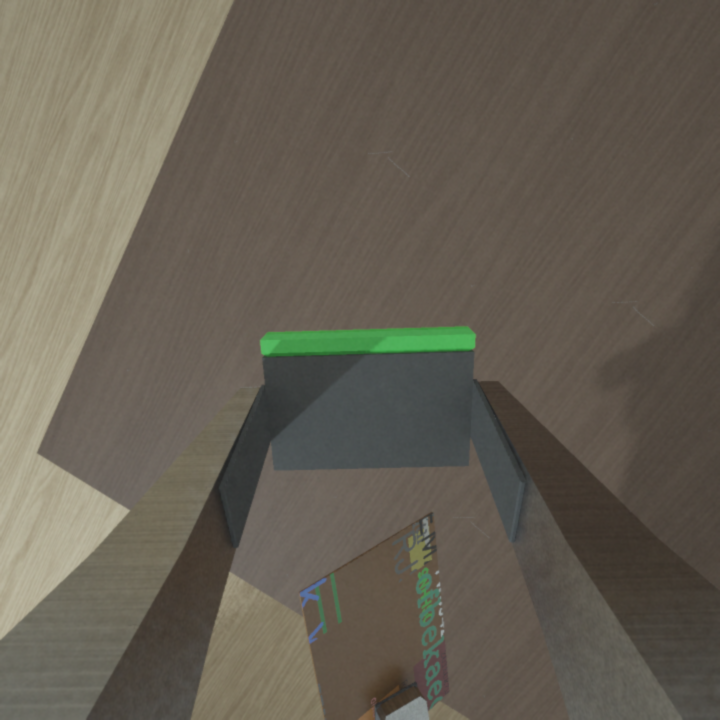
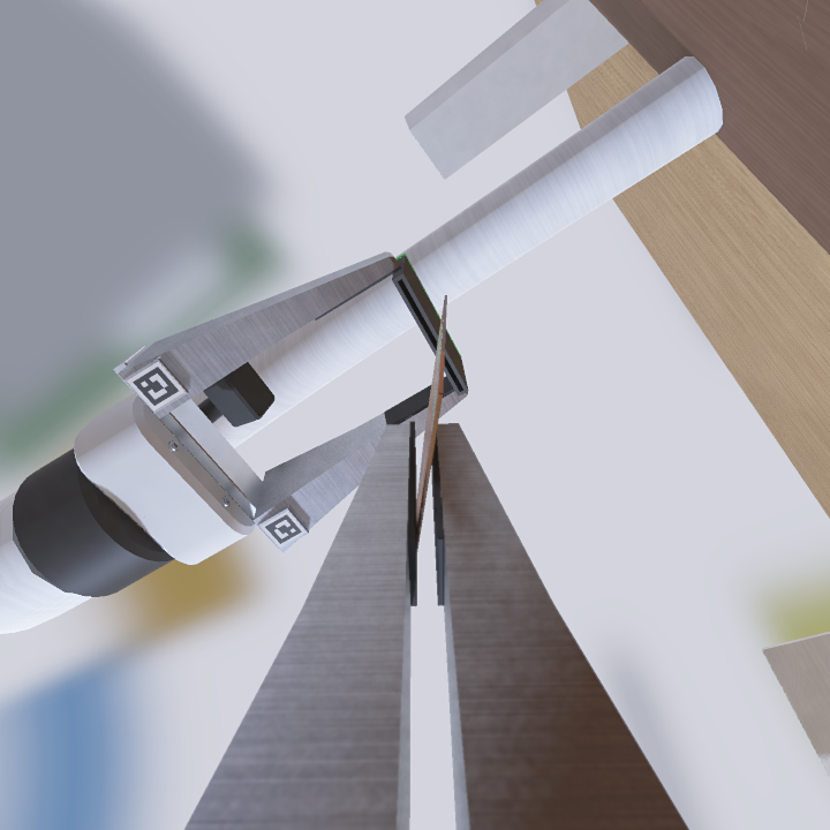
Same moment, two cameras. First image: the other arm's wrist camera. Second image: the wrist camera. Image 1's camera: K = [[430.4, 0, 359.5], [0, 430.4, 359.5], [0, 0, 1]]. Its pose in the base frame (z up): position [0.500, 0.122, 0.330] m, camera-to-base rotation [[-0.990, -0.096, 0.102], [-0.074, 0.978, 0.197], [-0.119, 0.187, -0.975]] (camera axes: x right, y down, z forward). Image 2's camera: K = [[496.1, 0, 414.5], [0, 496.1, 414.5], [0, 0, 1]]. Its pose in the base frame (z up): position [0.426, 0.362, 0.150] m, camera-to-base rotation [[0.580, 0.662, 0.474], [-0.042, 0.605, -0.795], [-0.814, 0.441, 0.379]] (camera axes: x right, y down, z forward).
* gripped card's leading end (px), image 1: (372, 548)
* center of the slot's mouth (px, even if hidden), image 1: (370, 463)
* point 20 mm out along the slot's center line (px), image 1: (372, 519)
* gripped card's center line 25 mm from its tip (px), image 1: (380, 609)
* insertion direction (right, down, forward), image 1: [-0.03, -0.95, -0.30]
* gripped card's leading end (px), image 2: (435, 369)
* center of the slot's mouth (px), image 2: (432, 338)
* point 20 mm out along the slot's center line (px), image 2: (434, 357)
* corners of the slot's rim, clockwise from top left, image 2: (397, 282), (402, 279), (463, 389), (459, 391)
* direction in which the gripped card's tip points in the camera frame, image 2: [0.07, -0.43, 0.90]
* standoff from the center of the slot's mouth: 0.0310 m
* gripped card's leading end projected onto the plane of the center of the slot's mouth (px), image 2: (432, 339)
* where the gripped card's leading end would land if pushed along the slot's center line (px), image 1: (370, 464)
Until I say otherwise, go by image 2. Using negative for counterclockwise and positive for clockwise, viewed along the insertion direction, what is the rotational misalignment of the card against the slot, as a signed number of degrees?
+36°
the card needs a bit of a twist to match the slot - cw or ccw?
ccw
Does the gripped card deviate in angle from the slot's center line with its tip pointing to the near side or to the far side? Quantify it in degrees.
4 degrees to the far side
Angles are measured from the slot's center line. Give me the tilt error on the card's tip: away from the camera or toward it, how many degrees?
Away from the camera, 4°
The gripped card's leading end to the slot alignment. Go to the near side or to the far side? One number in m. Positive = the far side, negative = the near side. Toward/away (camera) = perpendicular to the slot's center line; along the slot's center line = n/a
-0.0003
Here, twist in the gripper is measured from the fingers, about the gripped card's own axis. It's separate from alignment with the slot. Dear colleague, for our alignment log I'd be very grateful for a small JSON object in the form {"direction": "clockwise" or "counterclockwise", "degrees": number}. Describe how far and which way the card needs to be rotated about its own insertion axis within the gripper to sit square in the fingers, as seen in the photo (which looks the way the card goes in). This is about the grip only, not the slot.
{"direction": "counterclockwise", "degrees": 9}
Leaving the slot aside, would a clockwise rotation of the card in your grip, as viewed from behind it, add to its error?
Yes
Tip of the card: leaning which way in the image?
Right
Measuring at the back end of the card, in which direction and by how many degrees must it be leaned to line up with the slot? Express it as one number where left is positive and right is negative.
-4°
